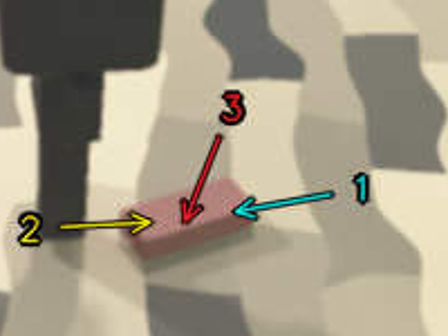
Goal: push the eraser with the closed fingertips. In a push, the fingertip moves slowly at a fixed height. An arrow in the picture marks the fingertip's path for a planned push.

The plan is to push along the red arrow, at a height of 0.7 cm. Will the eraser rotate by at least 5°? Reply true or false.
true
